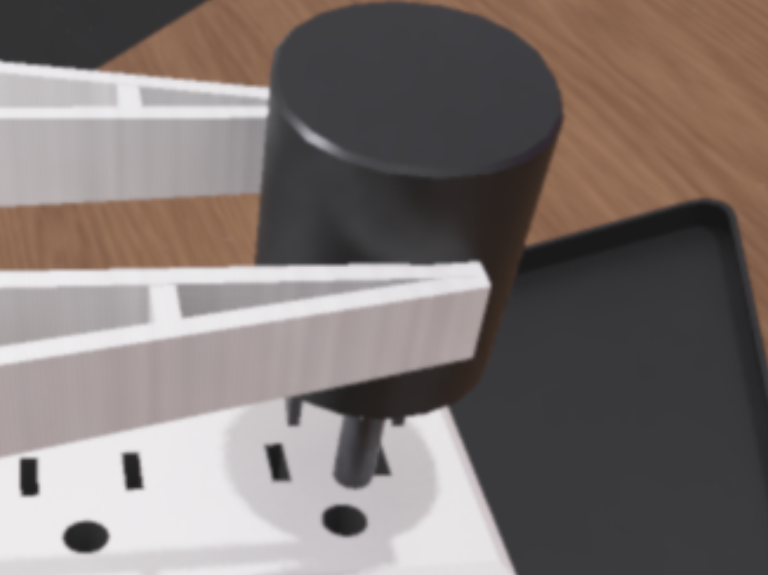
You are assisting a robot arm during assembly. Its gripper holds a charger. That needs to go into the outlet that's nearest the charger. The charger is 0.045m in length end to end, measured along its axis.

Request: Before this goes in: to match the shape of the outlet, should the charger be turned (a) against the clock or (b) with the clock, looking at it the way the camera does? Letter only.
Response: a
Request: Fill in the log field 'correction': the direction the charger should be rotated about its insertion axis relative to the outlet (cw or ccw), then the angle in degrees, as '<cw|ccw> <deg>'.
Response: ccw 4.8
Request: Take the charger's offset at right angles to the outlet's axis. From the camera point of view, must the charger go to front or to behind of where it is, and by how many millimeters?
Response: To front, 2 mm
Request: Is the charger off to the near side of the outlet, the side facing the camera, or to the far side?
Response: far
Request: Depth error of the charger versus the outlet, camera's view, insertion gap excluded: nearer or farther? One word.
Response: farther
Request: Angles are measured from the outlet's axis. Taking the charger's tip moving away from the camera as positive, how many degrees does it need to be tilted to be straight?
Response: -6.0°
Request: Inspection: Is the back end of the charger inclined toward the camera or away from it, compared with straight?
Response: The back end is inclined 6.0° toward the camera.
